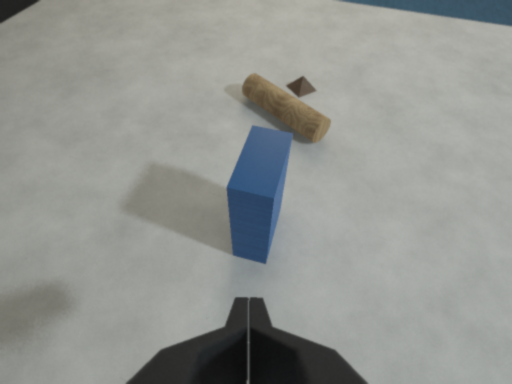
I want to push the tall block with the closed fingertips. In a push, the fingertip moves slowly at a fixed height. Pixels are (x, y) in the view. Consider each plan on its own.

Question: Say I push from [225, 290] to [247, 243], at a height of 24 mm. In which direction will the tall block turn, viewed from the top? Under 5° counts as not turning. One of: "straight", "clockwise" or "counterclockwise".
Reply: straight

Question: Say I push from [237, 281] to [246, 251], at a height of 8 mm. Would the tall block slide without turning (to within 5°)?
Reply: Yes.
